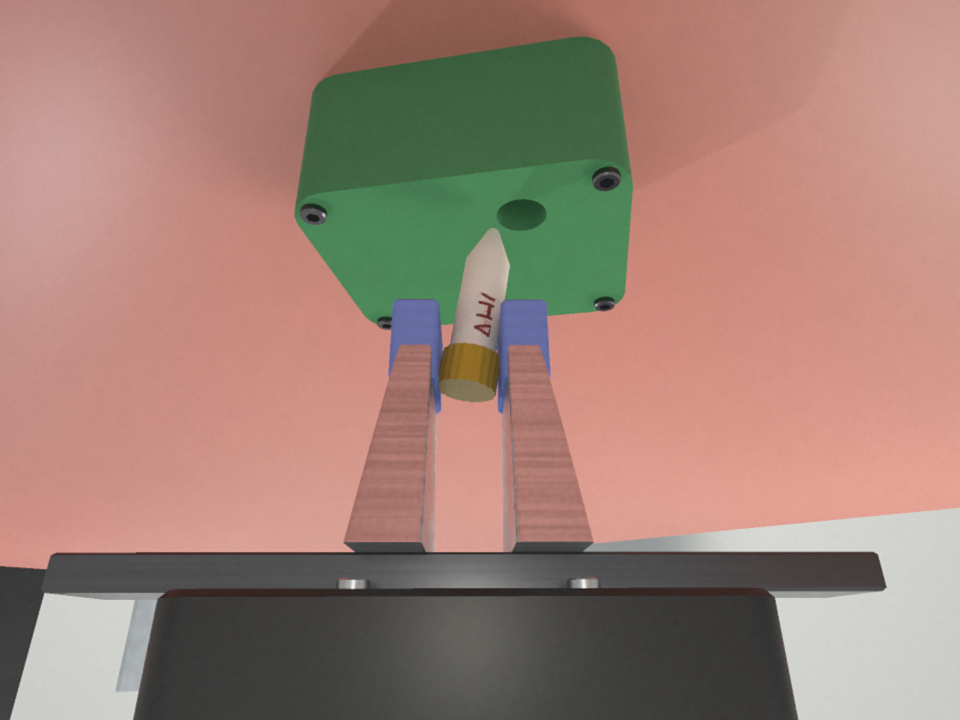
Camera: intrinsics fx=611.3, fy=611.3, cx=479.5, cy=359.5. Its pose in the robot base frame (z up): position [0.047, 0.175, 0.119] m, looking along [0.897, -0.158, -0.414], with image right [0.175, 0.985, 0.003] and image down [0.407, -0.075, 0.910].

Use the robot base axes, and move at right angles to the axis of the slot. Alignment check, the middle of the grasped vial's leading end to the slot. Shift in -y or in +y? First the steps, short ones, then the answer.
Move right ≈ 6.2 mm, along [0.12, 0.99, 0.00]
Move away from the camera ≈ 0.4 mm, along [0.99, -0.12, 0.00]
y: 6.2 × 0.99 + 0.4 × -0.12 = 6.1 mm
Answer: +y
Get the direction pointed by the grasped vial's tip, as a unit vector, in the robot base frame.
[0.03, 0.15, -0.99]
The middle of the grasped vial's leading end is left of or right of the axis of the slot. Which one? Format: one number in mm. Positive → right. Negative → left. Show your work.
Tip at (493, 231), slot at (521, 215)
Gap along the axis ≈ 4.3 mm
Pushed straight in, it lands at (493, 215)
Its miss has a component of 28.3 px left
Scale that way ≈ 4.57 px/mm
Offset = 28.3 / 4.57 = 6.2 mm
Answer: -6.2
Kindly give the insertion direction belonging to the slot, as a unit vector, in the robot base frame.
[0.00, 0.00, -1.00]
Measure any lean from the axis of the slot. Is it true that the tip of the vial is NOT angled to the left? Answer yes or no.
yes
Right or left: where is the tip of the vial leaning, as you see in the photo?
right
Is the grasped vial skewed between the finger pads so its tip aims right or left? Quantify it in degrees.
Right, 9°
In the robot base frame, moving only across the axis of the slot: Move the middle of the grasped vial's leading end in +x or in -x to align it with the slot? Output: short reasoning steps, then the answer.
Move right ≈ 6.2 mm, along [0.12, 0.99, 0.00]
Move away from the camera ≈ 0.4 mm, along [0.99, -0.12, 0.00]
x: 6.2 × 0.12 + 0.4 × 0.99 = 1.1 mm
Answer: +x
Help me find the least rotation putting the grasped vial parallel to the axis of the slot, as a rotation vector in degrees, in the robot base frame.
[-9, 2, 0]
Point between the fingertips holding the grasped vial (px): (469, 323)
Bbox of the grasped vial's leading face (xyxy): [488, 228, 498, 234]
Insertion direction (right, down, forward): [0.00, -0.91, 0.41]
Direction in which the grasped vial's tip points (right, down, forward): [0.15, -0.90, 0.41]
